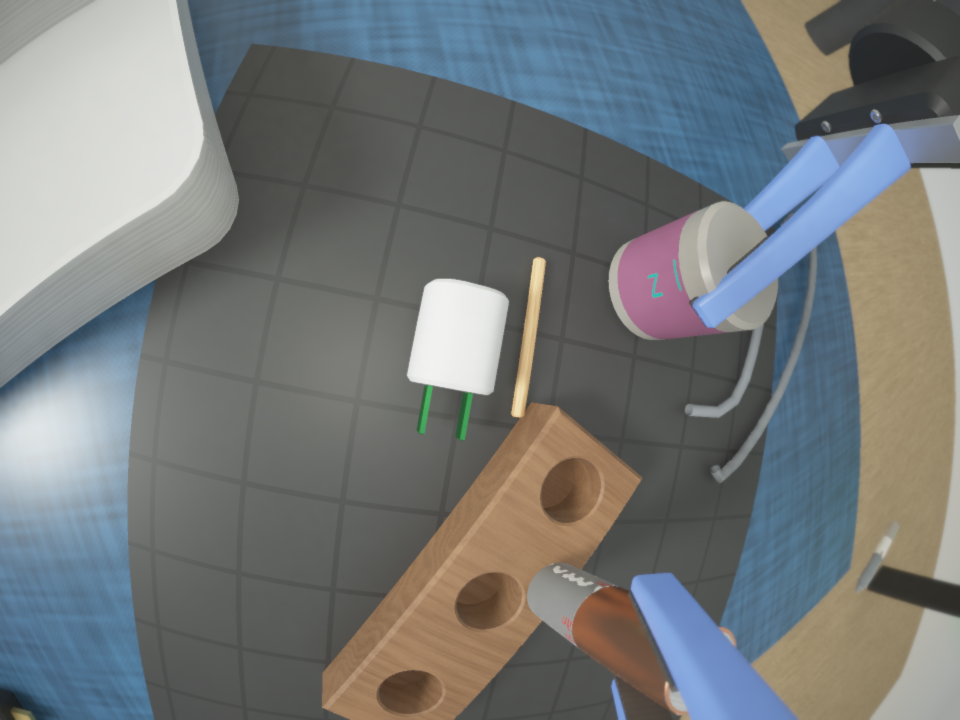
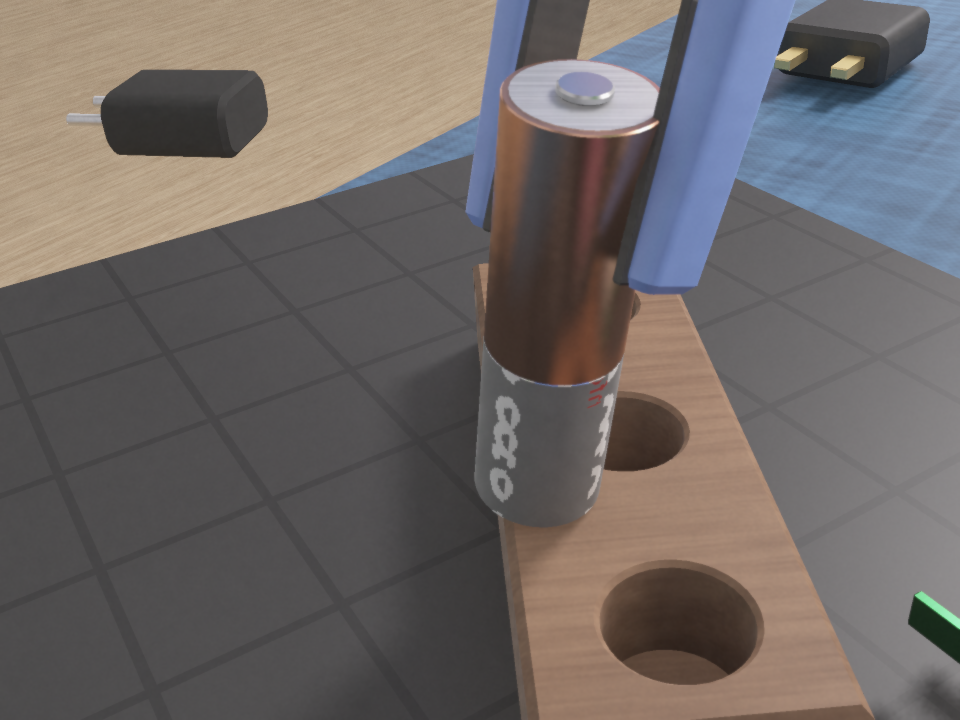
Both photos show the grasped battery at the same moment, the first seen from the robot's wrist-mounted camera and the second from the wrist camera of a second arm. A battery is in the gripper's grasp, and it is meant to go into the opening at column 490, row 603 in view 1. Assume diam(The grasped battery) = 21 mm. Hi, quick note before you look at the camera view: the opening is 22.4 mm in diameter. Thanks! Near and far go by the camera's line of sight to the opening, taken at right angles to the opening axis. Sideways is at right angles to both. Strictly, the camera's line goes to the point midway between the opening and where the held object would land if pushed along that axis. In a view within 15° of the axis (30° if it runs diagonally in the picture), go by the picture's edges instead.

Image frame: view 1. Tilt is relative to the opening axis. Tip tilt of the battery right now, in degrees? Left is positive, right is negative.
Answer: +6°

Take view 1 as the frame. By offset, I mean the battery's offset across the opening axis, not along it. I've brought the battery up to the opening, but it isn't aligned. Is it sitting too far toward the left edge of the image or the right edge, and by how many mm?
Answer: The right edge, 18.9 mm

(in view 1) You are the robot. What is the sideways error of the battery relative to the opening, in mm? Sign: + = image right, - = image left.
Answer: +18.9 mm

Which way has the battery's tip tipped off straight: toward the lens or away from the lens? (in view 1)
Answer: Away from the lens, by 8°.

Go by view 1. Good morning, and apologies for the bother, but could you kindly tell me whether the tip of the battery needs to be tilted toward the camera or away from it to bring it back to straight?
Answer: Toward

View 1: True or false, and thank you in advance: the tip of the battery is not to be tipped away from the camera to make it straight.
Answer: True
